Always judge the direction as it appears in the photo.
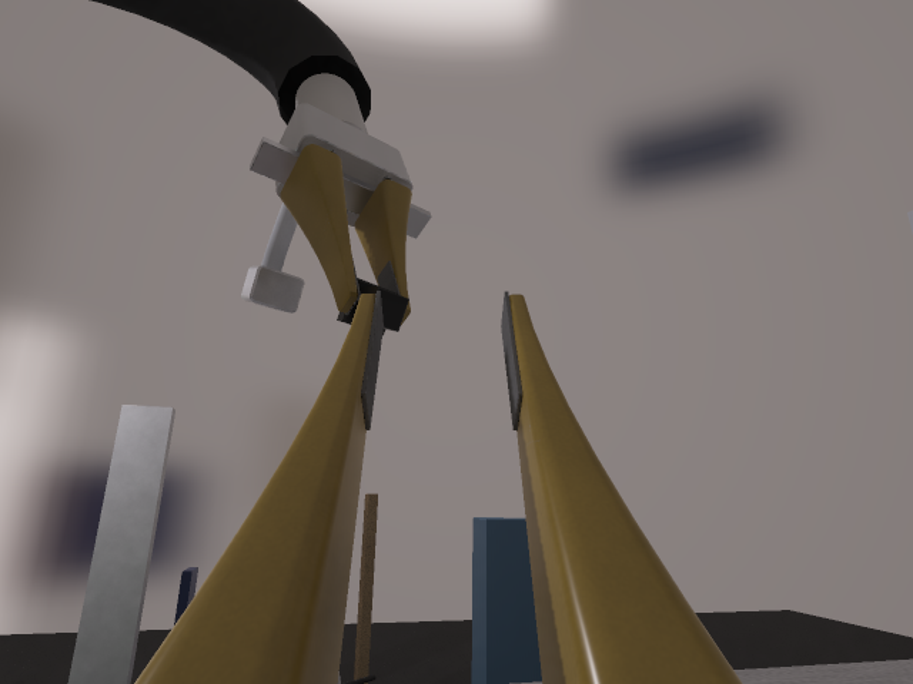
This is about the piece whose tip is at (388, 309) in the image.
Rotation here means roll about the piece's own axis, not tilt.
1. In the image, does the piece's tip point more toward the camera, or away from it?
toward
